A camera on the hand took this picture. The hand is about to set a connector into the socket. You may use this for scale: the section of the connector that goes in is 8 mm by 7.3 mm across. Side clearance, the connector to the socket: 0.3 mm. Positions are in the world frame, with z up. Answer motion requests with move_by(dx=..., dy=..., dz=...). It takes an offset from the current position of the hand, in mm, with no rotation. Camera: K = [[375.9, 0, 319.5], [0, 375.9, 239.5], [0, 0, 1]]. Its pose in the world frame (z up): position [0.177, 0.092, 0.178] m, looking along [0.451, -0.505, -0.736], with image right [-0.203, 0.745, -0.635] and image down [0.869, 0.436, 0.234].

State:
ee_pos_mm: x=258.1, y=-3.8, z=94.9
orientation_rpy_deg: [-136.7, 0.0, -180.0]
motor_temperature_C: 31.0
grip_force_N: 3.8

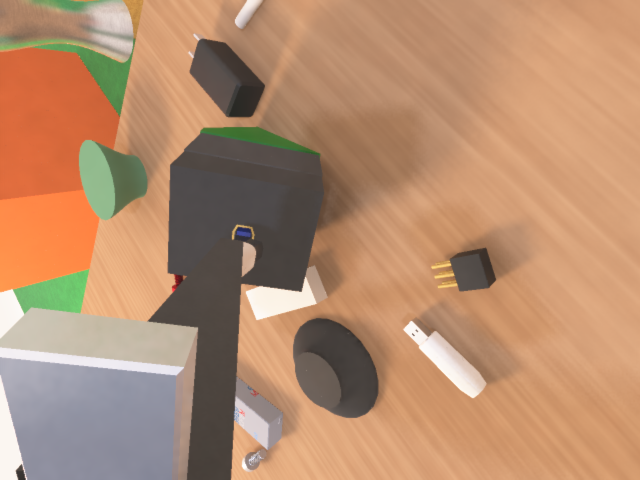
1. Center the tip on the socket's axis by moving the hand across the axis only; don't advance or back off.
move_by(dx=0.0, dy=-4.8, dz=4.5)
